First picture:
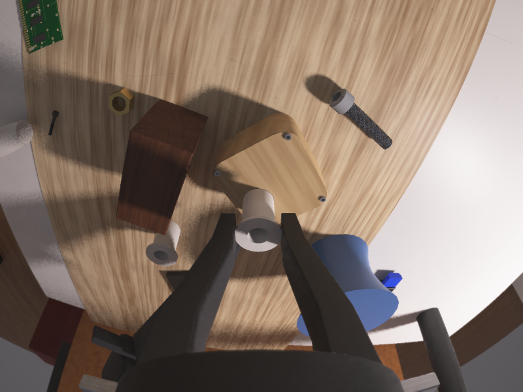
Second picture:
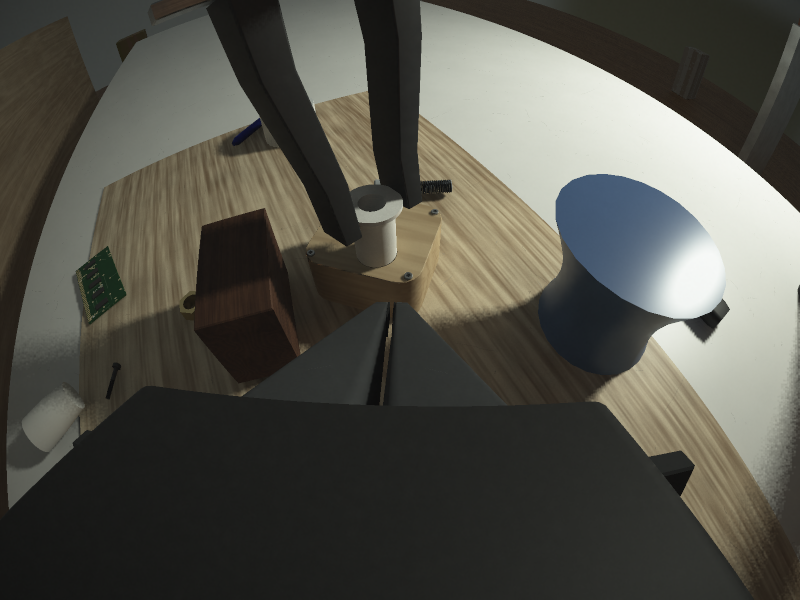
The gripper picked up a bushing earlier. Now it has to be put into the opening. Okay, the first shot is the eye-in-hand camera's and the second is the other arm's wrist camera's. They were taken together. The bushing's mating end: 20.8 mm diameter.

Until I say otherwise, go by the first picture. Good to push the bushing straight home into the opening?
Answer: Yes. It's lined up and straight, so push it straight in.
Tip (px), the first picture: (258, 201)
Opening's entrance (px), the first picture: (258, 201)
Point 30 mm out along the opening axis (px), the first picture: (258, 232)
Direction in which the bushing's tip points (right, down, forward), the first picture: [-0.01, -0.61, 0.79]
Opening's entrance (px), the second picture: (376, 252)
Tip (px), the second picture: (376, 252)
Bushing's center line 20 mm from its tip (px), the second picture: (373, 223)
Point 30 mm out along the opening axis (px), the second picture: (372, 207)
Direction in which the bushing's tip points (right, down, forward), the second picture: [0.02, 0.59, 0.80]
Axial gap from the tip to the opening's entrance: 0.2 mm
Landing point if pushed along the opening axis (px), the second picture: (376, 252)
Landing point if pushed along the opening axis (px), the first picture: (258, 201)
